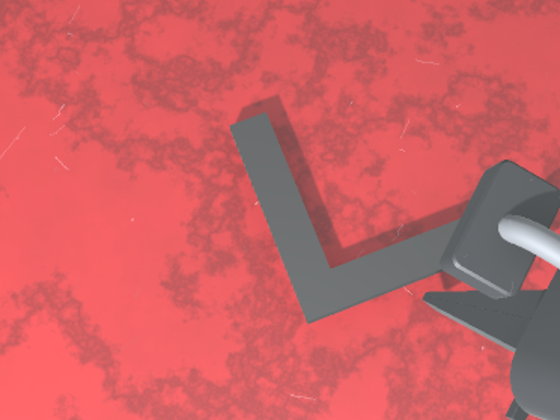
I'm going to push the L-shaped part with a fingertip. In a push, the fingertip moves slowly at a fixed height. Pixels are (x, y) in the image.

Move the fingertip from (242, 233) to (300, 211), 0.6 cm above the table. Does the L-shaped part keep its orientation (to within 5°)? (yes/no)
no
